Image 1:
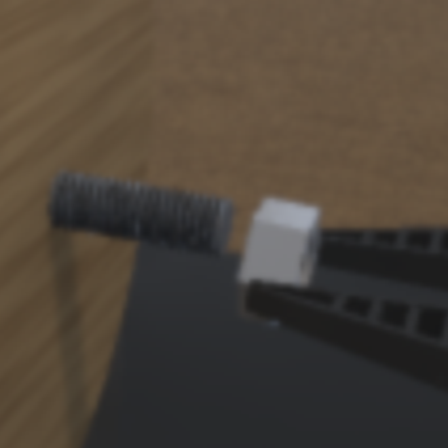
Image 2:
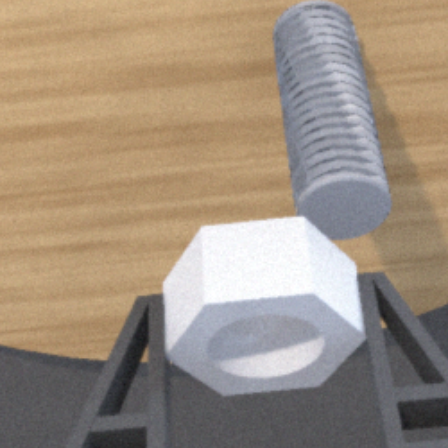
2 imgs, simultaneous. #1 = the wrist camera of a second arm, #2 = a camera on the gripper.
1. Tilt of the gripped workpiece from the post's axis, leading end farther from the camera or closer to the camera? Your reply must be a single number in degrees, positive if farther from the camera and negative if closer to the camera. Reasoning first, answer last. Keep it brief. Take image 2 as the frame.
Leading end at x=258, y=271
10 mm back along its center line: x=265, y=345
If it were straight, that would be at x=265, y=343
The difference has a component of 2.5 px farther from the camera
At about 5.28 px/mm, that's 2.5 / 5.28 = 0.5 mm
Its back end leans asin(0.5 / 10) = 3° that way, so its leading end points closer to the camera
So: -3
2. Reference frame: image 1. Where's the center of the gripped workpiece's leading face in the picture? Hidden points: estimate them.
x=252, y=256
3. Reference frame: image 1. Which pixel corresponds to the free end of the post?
x=226, y=227
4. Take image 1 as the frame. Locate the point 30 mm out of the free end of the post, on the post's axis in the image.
x=381, y=255
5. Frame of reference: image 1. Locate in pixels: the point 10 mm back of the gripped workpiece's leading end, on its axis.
x=305, y=268
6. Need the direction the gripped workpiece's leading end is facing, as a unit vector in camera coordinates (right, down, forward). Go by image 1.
[-0.92, -0.22, 0.33]
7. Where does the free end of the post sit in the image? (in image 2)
x=344, y=210
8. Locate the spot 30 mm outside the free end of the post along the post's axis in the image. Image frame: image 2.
x=382, y=434
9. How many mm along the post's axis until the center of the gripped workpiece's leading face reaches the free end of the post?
7.7 mm
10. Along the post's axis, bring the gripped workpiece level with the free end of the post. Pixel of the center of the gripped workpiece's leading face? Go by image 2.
x=254, y=220
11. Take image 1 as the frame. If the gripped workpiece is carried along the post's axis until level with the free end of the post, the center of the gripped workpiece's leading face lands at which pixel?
x=211, y=249
